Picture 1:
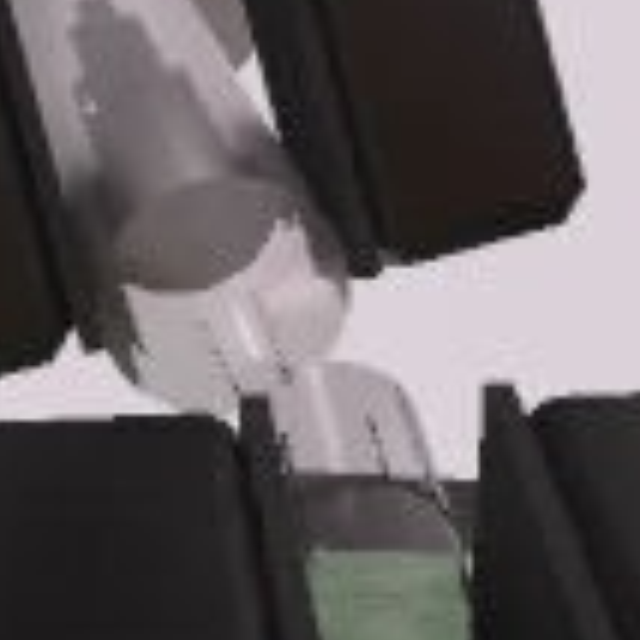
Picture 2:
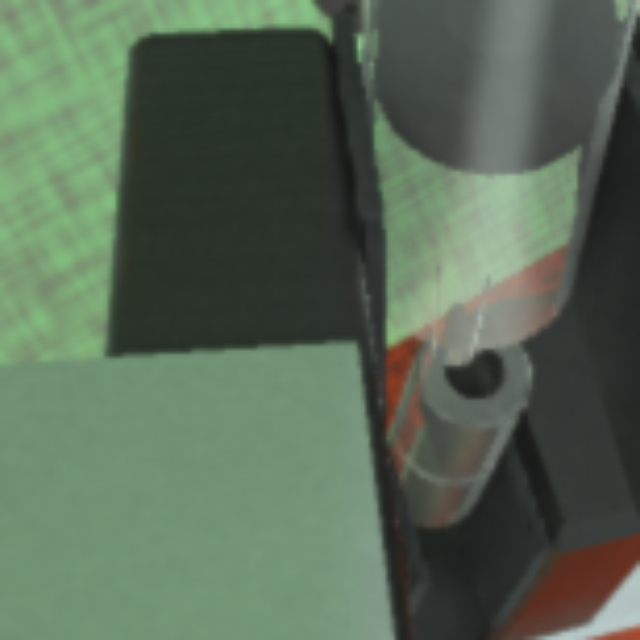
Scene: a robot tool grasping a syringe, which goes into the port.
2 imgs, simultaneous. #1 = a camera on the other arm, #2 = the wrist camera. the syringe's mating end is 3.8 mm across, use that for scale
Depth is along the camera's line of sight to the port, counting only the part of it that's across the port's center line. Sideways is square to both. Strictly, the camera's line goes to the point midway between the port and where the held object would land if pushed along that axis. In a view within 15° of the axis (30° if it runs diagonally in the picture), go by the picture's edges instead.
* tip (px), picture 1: [262, 384]
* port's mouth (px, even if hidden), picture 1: [328, 438]
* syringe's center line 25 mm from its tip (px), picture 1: [193, 231]
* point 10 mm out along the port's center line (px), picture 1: [306, 348]
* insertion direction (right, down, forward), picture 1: [0.04, 0.49, -0.87]
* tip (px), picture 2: [453, 347]
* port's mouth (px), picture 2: [474, 370]
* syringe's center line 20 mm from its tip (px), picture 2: [473, 194]
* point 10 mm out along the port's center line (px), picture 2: [498, 312]
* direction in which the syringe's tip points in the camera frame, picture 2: [-0.01, 0.62, 0.79]
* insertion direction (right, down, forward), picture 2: [-0.11, 0.55, 0.83]
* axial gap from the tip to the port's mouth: 5.8 mm
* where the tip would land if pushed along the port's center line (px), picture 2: [441, 379]
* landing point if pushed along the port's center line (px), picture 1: [274, 438]
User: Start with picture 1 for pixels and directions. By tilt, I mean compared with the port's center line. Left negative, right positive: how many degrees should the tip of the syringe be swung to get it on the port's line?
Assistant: -5°
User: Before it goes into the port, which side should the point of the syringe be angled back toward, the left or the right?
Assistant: It should be angled back toward the left.
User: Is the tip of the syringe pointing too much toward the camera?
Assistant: Yes
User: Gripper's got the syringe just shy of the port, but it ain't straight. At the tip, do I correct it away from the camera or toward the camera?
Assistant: Away
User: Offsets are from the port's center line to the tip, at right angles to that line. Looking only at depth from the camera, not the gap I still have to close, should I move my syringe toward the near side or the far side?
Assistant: Toward the far side.
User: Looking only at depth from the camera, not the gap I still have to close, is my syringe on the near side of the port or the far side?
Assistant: It's on the near side.
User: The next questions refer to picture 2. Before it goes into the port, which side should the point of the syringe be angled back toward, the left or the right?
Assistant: It should be angled back toward the left.
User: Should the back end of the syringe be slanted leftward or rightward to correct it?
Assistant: It should be slanted rightward.
